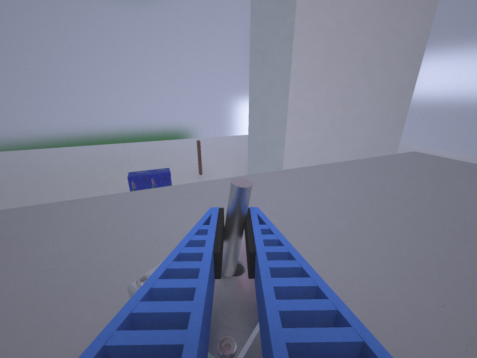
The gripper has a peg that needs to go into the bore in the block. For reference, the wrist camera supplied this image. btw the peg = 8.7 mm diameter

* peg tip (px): (227, 269)
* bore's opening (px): (235, 268)
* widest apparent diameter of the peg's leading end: 18 px
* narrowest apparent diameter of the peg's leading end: 14 px
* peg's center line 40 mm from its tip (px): (238, 200)
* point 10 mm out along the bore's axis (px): (235, 252)
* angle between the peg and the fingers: 86 degrees
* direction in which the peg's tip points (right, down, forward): [-0.14, 0.90, 0.42]
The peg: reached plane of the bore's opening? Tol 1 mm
yes
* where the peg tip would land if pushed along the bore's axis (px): (227, 270)
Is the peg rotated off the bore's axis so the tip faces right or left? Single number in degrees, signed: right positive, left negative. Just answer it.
-8
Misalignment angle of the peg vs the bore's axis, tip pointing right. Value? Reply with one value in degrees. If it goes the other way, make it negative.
-8
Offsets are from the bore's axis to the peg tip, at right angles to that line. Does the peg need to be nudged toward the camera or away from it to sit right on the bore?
Away from it
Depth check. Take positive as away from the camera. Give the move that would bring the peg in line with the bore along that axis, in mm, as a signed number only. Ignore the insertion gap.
+1.3
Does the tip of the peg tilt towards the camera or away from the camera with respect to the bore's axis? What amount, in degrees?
away, 5 degrees
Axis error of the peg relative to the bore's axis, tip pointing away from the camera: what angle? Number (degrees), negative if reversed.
5
